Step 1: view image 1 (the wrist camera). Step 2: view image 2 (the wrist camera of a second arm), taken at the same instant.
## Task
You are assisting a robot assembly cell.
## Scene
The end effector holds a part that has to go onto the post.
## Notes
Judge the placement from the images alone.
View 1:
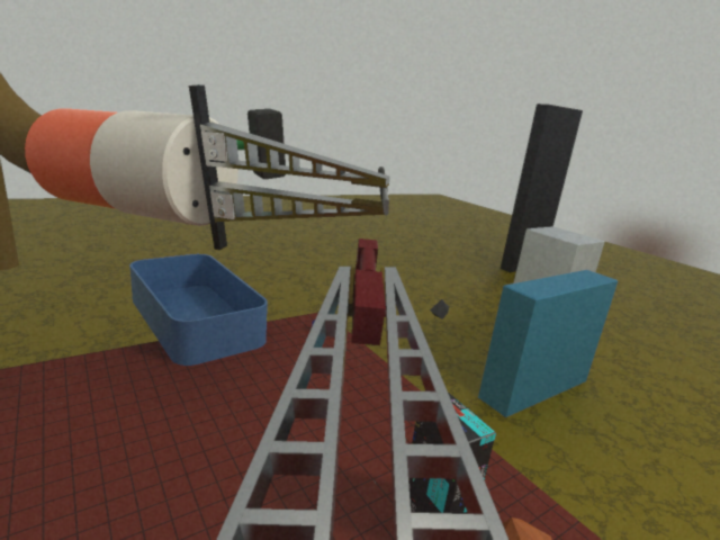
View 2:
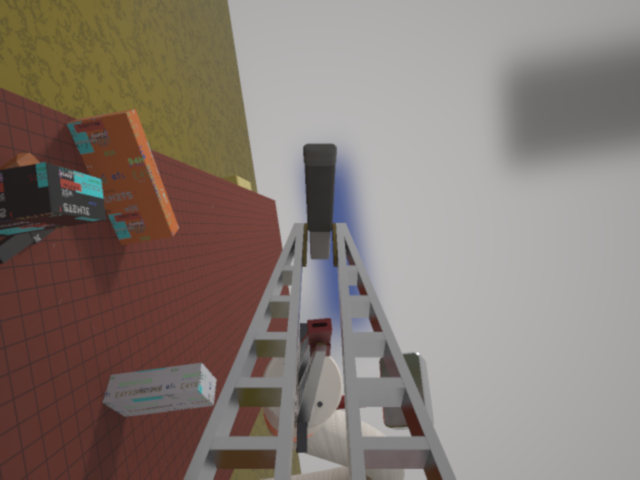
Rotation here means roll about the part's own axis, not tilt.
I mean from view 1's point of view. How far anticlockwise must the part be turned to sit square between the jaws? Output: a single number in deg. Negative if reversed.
5

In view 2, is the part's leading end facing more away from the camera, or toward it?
Toward

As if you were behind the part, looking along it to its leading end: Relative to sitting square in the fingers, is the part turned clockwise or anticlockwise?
Clockwise
